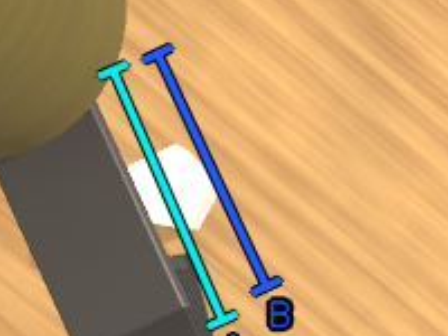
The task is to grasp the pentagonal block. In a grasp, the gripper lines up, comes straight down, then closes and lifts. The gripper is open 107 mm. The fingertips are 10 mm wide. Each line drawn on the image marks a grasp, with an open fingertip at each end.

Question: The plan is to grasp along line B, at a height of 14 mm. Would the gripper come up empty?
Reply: Yes
